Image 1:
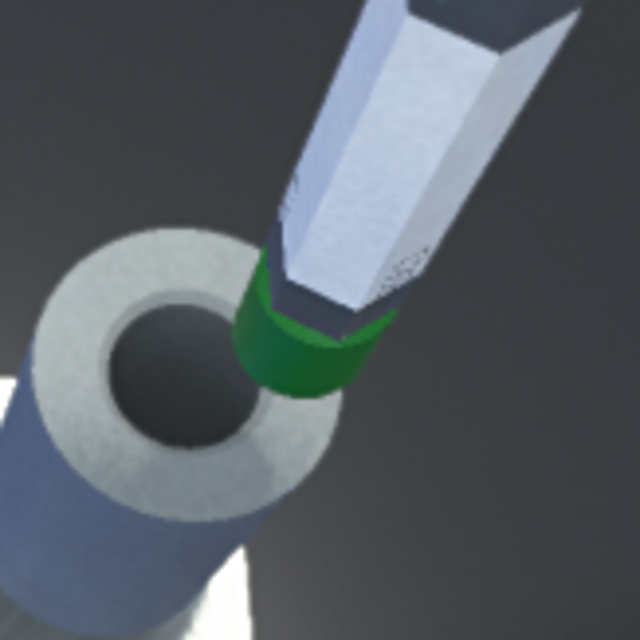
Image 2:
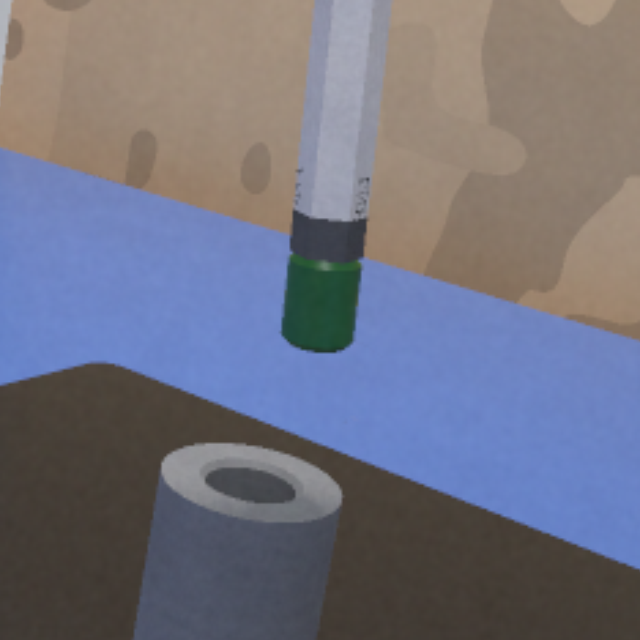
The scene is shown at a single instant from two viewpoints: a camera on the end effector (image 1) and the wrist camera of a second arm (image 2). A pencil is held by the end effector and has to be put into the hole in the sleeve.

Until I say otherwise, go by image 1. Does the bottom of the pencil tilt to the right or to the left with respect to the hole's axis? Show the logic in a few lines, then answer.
Bottom at (298, 340)
30 mm back along its center line: (388, 164)
If it were straight, that would be at (424, 168)
The difference has a component of 35.5 px to the left
At about 16.11 px/mm, that's 35.5 / 16.11 = 2.2 mm
Its back end leans asin(2.2 / 30) = 4° that way, so its bottom points to the right
Answer: right
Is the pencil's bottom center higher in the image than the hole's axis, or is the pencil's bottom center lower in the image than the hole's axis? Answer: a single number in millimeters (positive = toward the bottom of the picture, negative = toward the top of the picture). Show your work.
Bottom at (298, 340), hole at (186, 372)
Gap along the axis ≈ 22.7 mm
Pushed straight in, it lands at (228, 434)
Its miss has a component of 62.8 px toward the bottom of the picture
Scale that way ≈ 11.13 px/mm
Offset = 62.8 / 11.13 = 5.6 mm
Answer: 5.6
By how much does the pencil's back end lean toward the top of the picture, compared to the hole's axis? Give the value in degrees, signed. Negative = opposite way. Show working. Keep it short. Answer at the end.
Bottom at (298, 340)
30 mm back along its center line: (388, 164)
If it were straight, that would be at (424, 168)
The difference has a component of 4.2 px toward the top of the picture
At about 14.91 px/mm, that's 4.2 / 14.91 = 0.3 mm
Its back end leans asin(0.3 / 30) = 1° that way, so its bottom points toward the bottom of the picture
Answer: 1
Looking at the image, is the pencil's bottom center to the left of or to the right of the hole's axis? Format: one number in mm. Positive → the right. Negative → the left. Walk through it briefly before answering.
Bottom at (298, 340), hole at (186, 372)
Gap along the axis ≈ 22.7 mm
Pushed straight in, it lands at (228, 434)
Its miss has a component of 37.8 px to the right
Scale that way ≈ 11.66 px/mm
Offset = 37.8 / 11.66 = 3.2 mm
Answer: 3.2
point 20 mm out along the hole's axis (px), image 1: (241, 283)
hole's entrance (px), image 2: (251, 480)
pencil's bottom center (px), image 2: (316, 343)
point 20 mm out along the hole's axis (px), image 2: (274, 348)
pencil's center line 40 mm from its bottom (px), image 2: (347, 55)
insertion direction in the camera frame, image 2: [-0.16, 0.98, 0.15]
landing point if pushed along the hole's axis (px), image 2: (288, 496)
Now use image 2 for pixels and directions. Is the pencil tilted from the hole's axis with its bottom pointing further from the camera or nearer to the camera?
further
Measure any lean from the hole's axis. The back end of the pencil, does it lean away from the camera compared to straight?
No
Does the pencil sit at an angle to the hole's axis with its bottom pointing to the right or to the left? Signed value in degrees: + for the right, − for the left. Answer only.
4
